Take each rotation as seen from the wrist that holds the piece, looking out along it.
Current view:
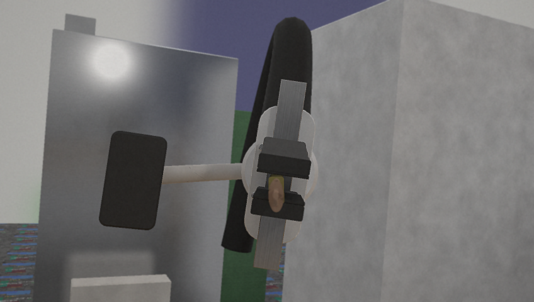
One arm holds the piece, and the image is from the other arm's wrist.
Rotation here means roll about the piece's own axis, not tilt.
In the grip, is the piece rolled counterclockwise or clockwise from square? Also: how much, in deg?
Clockwise, 10°
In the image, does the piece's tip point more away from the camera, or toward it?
Toward
